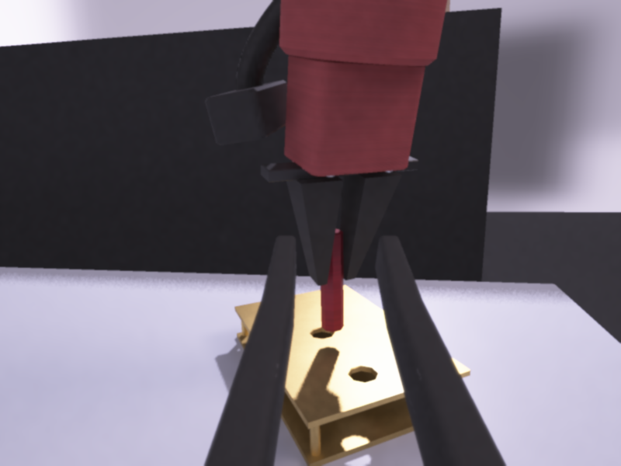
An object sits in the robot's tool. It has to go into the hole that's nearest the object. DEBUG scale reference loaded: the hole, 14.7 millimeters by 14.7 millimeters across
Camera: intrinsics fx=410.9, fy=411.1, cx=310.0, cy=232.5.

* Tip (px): (332, 327)
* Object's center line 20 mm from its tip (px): (332, 298)
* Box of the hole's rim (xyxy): [310, 327, 333, 338]
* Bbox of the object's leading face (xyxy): [323, 323, 342, 332]
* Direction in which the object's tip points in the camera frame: [0.03, 0.97, 0.24]
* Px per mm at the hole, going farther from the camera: 0.7
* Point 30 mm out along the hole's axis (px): (321, 290)
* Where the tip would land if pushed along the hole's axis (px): (332, 341)
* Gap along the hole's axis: 9.5 mm
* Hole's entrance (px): (322, 332)
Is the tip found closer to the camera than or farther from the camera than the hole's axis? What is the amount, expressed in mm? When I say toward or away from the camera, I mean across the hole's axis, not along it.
11.6 mm closer
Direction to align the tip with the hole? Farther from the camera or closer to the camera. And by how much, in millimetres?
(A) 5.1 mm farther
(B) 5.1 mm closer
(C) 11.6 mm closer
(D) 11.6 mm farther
D
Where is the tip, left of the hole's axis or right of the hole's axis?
Right
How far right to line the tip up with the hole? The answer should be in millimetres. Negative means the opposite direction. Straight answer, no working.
-6.8
